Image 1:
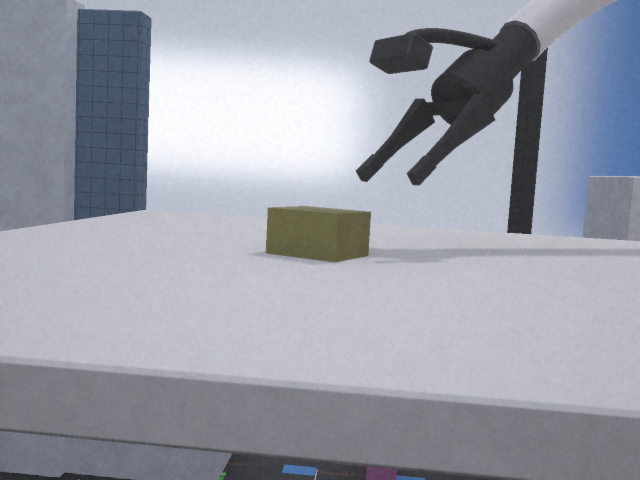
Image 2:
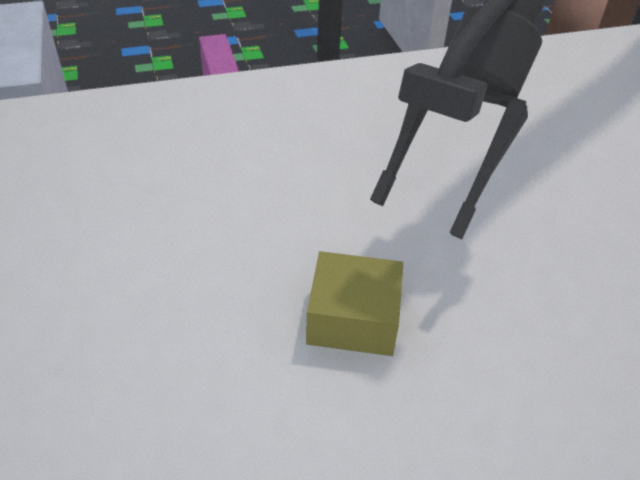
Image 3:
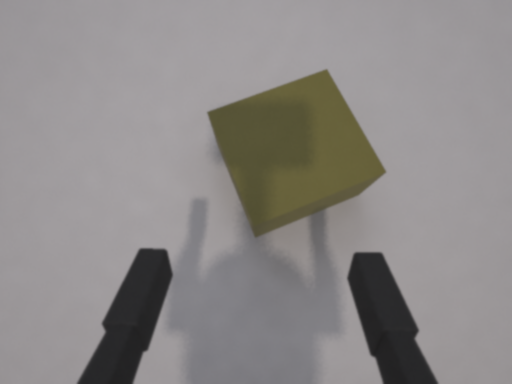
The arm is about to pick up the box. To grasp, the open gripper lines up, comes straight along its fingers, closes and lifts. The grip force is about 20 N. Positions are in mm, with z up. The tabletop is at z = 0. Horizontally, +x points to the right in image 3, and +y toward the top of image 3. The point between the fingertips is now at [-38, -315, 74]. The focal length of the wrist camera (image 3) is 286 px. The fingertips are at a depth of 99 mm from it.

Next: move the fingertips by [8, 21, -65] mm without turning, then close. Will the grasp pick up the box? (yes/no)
no
